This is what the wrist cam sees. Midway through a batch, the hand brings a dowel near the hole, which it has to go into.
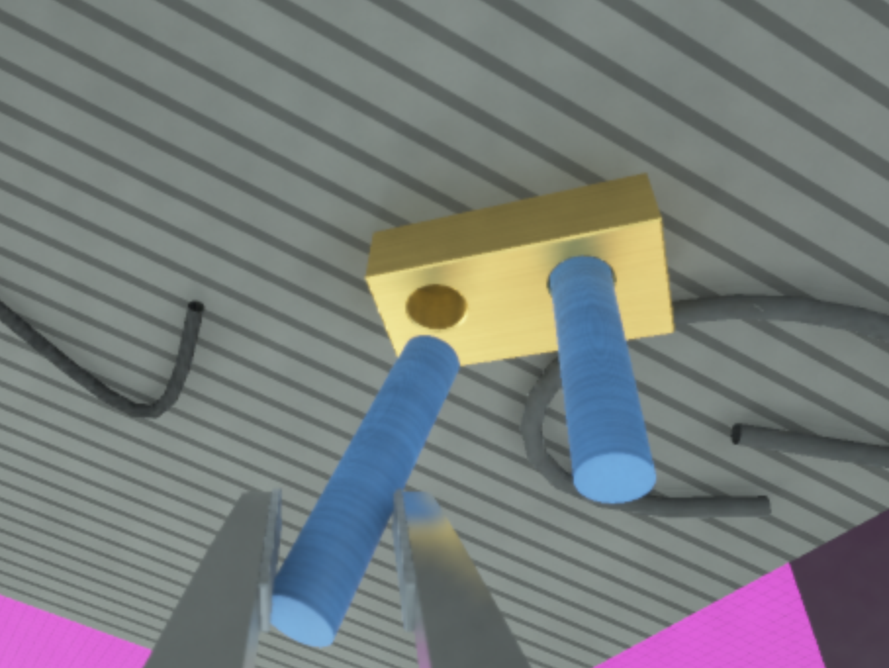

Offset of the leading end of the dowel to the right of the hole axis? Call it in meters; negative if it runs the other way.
-0.0004
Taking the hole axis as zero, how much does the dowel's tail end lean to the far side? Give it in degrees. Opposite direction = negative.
-1
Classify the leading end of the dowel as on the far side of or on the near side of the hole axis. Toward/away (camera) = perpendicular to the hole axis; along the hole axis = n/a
far side
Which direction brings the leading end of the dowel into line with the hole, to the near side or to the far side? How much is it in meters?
near side, 0.0031 m
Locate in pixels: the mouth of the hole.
(436, 309)
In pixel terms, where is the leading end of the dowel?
(431, 358)
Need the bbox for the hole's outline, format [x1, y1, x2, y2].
[407, 286, 466, 330]
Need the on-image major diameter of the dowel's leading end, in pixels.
59 px
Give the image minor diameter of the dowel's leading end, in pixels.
41 px
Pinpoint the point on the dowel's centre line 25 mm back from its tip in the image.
(391, 436)
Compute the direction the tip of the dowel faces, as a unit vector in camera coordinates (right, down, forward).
[0.41, -0.58, 0.70]
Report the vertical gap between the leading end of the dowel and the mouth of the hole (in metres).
0.0136 m
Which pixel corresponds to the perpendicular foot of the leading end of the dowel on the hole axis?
(434, 348)
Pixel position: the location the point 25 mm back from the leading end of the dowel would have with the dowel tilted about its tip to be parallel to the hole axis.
(426, 444)
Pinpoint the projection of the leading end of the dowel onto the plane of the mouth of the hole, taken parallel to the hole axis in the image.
(433, 318)
